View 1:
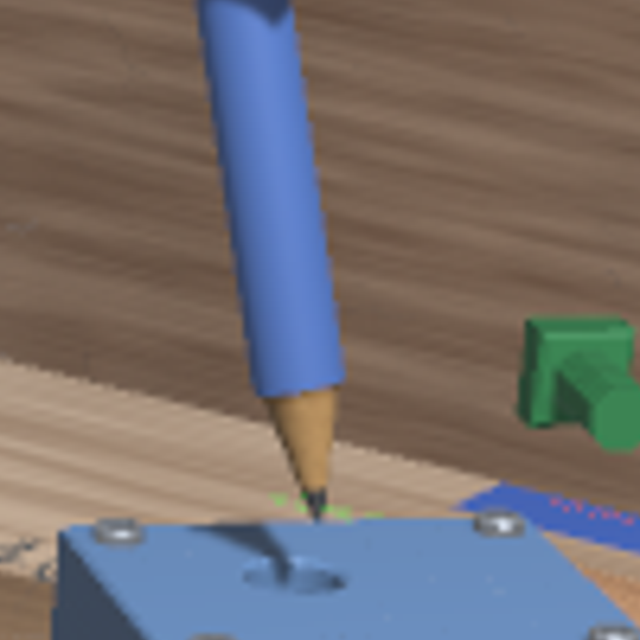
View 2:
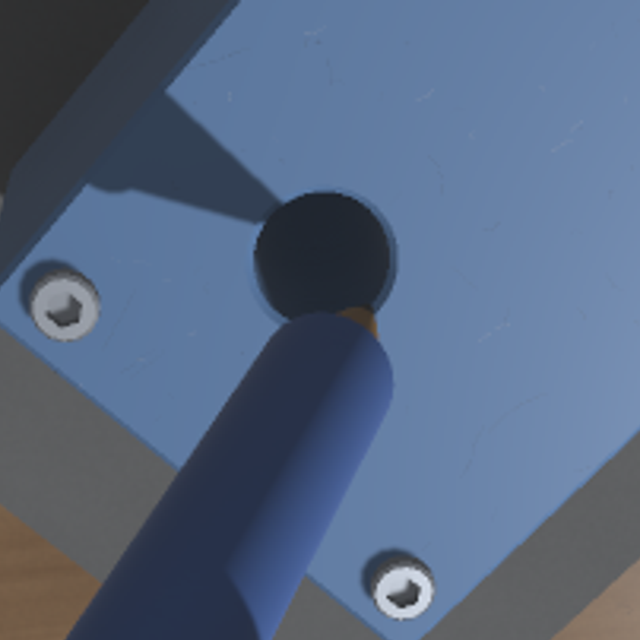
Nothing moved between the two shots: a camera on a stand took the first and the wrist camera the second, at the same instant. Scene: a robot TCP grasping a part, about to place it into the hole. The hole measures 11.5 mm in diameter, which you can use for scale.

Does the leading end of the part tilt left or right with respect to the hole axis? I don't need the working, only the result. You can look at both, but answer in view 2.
Right

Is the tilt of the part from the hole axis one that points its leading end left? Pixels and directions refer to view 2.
No

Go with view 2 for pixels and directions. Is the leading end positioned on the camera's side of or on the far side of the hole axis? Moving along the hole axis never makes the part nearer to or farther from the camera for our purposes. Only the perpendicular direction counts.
Far side

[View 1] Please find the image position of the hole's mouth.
[293, 575]

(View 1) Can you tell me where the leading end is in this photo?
[318, 521]

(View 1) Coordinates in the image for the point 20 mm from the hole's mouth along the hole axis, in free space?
[310, 405]

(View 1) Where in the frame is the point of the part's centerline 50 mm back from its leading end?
[253, 77]

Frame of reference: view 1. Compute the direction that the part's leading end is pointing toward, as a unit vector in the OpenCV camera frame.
[0.18, 0.94, 0.30]

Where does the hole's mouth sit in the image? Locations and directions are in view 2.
[322, 263]

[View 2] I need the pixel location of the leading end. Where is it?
[367, 309]

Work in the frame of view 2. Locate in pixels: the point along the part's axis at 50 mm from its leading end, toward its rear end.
[204, 585]

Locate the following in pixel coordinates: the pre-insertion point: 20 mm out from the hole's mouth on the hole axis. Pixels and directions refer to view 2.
[335, 347]

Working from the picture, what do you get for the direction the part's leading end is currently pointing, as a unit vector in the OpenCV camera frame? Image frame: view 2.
[0.25, -0.55, 0.79]

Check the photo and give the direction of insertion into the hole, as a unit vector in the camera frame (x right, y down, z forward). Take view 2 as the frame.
[-0.02, -0.56, 0.83]

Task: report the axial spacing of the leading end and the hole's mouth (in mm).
7 mm

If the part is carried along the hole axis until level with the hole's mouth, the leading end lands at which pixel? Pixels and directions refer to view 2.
[361, 279]

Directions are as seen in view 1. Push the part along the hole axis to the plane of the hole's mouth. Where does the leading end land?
[312, 585]

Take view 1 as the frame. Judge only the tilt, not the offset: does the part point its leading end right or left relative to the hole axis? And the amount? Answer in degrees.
Right, 14°

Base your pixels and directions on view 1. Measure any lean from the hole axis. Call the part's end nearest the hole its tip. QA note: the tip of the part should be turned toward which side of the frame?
Left
